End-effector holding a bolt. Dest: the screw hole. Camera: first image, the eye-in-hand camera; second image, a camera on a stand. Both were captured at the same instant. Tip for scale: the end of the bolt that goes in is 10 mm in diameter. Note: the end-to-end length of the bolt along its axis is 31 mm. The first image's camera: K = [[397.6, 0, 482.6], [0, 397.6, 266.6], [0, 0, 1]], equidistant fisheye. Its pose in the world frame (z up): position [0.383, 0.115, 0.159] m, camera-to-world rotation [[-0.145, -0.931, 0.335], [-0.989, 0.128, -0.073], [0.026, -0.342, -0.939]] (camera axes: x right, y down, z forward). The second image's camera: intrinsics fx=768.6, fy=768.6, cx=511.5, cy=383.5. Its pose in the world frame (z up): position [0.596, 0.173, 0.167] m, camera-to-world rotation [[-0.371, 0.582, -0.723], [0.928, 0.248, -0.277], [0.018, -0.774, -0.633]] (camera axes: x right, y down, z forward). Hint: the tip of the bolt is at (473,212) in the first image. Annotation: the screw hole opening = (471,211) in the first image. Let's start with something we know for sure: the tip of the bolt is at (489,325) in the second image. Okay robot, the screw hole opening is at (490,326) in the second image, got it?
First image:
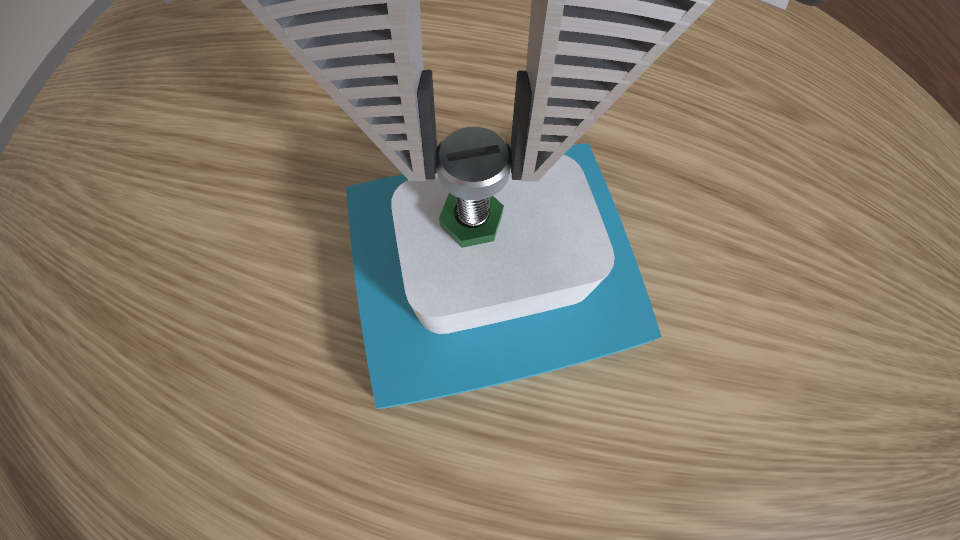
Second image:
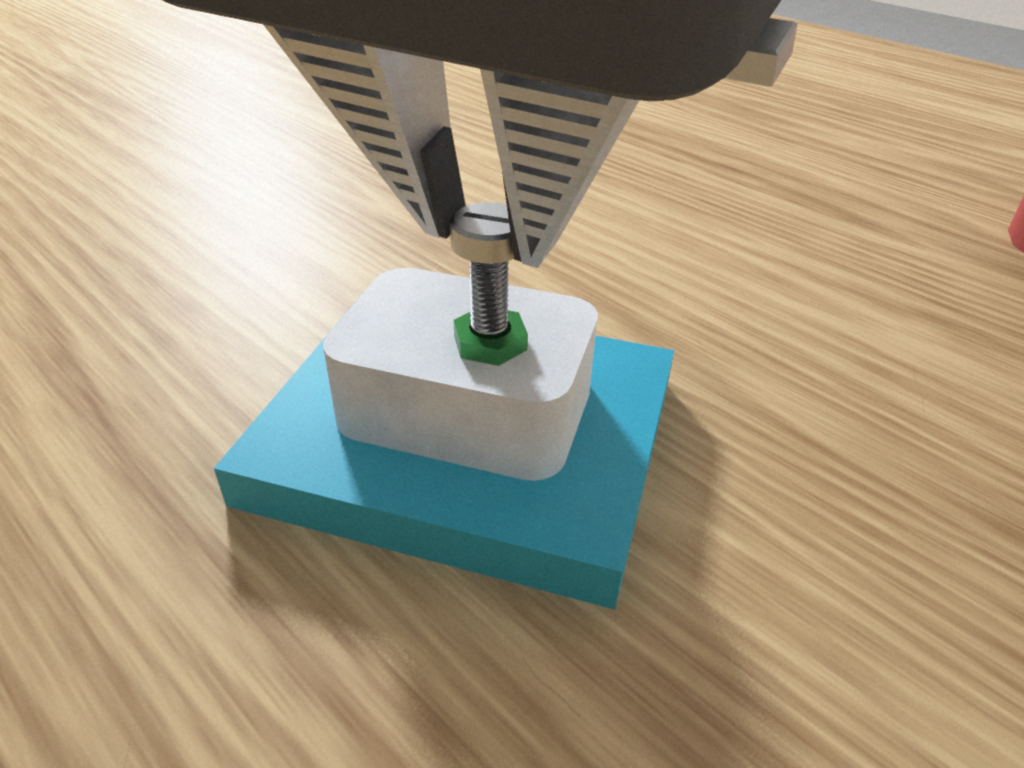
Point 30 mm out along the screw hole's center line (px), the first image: (471,155)
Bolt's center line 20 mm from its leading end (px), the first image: (473,178)
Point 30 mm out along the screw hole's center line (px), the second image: (490,225)
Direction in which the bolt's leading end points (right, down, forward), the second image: [-0.02, 0.77, 0.63]
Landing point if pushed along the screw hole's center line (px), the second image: (489,325)
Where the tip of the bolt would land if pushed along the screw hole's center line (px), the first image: (473,212)

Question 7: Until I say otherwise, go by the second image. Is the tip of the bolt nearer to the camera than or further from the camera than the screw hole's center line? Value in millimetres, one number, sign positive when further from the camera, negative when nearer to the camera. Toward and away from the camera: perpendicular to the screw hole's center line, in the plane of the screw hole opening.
+0.5
